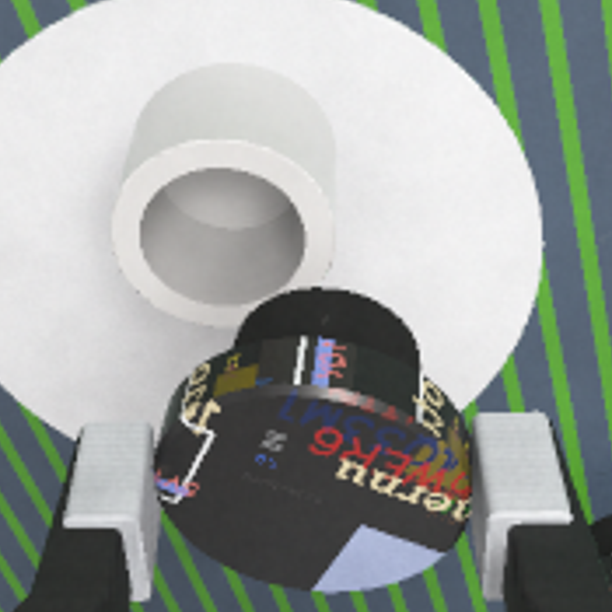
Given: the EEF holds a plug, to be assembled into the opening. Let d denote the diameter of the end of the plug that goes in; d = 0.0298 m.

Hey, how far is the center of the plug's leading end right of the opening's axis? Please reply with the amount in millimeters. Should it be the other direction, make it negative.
18
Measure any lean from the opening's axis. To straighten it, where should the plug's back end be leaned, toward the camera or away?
It should be leaned toward the camera.
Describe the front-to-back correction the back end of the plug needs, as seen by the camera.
Leaning toward the camera
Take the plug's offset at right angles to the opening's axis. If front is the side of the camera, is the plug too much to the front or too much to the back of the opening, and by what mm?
Too much to the front, 11 mm.
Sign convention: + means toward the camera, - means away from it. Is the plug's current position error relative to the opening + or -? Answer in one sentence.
The error is +.
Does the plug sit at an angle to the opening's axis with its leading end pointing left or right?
right
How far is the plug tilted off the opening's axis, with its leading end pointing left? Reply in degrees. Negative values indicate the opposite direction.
-4.3
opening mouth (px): (221, 240)
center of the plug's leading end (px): (325, 357)
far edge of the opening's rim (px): (219, 305)
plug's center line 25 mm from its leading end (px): (308, 487)
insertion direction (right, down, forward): [0.12, -0.64, 0.76]
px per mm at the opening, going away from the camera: 4.5
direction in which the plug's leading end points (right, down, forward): [0.19, -0.69, 0.70]
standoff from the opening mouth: 44 mm
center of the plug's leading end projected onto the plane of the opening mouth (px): (328, 195)
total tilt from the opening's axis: 6.1°
